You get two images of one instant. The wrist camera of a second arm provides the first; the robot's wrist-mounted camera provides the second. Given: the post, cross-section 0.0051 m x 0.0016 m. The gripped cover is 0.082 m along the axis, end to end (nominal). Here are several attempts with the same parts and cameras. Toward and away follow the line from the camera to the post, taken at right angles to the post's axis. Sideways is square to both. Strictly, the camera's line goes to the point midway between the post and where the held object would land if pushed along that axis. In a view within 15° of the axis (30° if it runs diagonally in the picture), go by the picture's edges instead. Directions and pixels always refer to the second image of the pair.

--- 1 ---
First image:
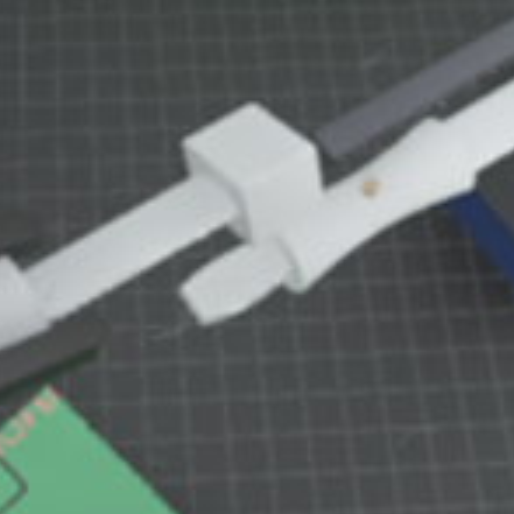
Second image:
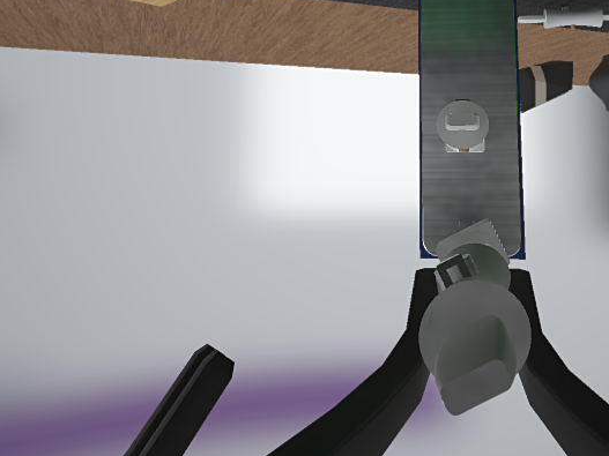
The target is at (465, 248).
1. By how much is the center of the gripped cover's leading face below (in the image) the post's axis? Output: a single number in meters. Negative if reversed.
-0.0003
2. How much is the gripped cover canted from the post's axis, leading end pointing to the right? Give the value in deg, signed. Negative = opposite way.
0
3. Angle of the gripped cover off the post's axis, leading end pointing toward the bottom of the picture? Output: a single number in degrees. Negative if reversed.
0
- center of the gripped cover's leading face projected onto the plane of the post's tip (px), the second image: (472, 247)
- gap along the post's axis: 0.0036 m

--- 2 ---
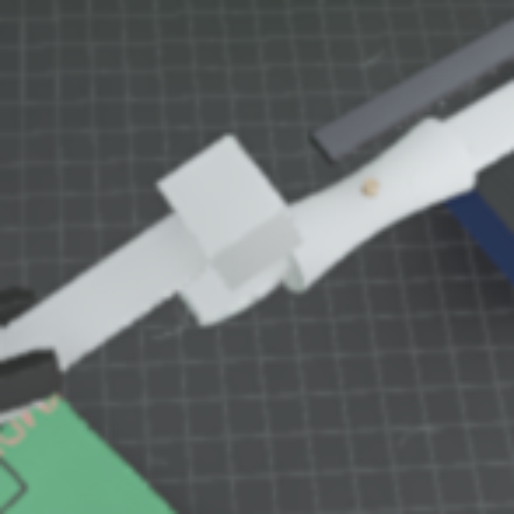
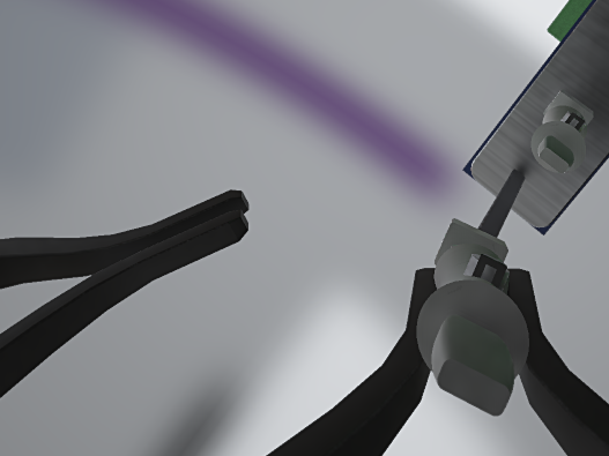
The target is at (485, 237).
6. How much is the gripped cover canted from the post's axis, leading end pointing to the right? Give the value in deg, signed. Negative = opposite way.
-4
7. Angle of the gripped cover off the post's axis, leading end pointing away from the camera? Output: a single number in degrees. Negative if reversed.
17
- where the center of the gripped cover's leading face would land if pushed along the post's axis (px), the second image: (478, 236)
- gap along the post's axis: 0.0090 m

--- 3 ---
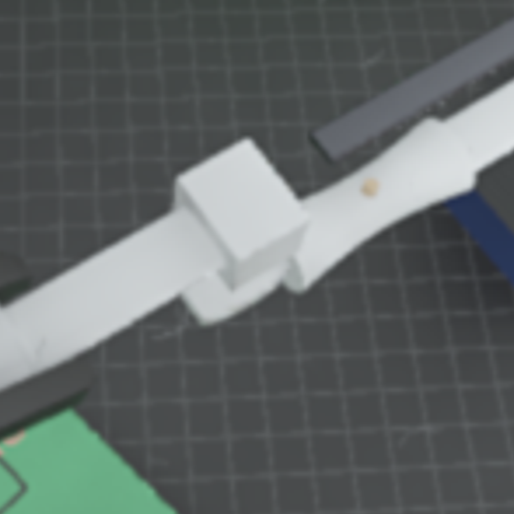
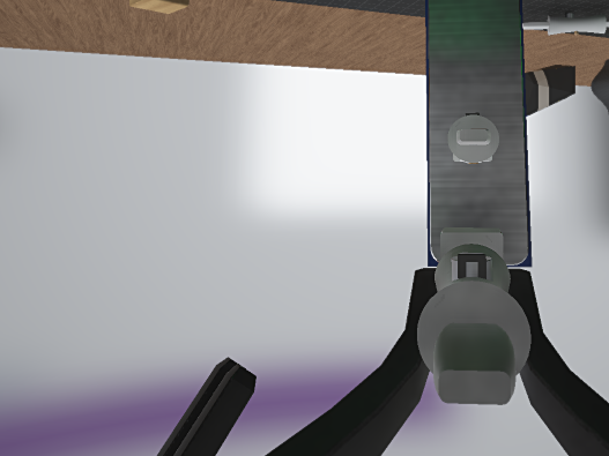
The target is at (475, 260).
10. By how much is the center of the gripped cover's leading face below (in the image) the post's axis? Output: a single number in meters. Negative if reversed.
-0.0034
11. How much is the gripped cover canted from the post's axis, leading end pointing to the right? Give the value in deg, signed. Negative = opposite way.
0
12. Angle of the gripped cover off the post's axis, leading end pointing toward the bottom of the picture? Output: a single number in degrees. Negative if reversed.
0
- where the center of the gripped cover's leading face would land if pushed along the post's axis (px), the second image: (471, 245)
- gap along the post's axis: 0.0070 m

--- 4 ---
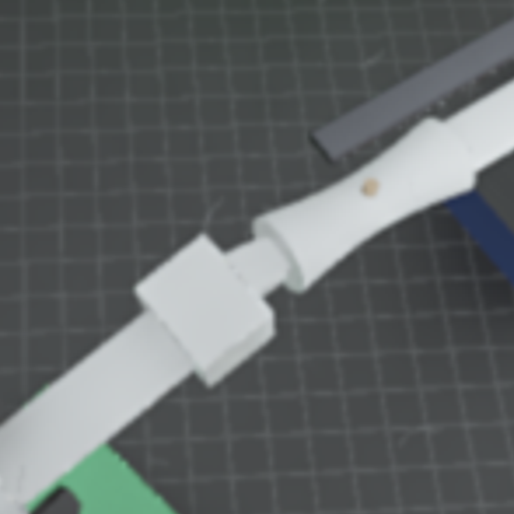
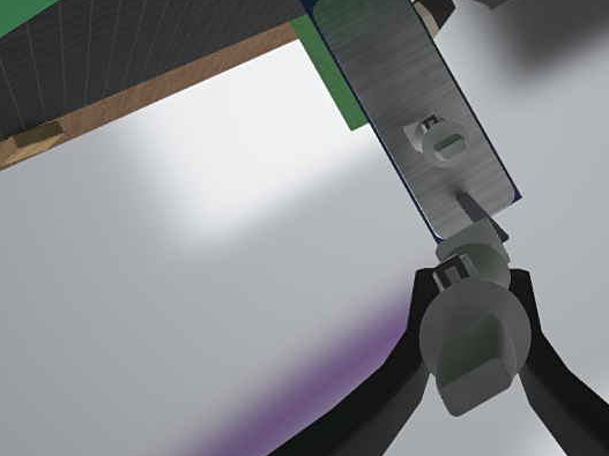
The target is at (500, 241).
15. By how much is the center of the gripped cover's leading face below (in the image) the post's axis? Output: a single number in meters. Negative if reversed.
-0.0023
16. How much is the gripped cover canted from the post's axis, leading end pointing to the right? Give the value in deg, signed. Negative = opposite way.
9
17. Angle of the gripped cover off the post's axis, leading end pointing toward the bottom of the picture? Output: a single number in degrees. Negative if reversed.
7
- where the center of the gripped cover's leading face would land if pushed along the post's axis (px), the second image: (461, 232)
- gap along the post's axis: 0.0162 m
